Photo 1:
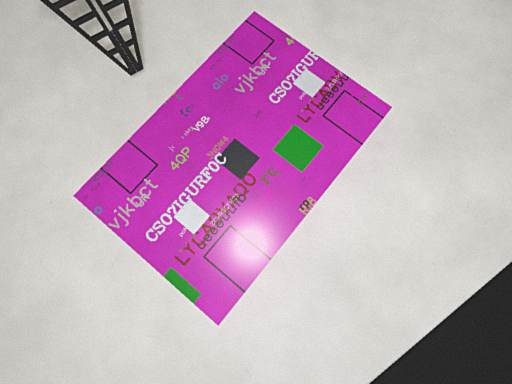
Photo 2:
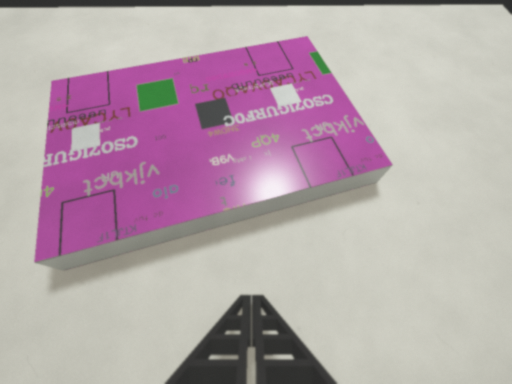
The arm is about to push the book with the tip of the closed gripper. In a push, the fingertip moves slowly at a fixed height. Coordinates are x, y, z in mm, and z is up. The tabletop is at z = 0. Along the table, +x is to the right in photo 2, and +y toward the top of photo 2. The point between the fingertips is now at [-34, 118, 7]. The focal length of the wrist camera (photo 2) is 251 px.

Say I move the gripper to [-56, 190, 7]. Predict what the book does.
It slides along with almost no turn.

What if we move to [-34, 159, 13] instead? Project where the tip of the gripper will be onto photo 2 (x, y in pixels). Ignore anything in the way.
[252, 221]
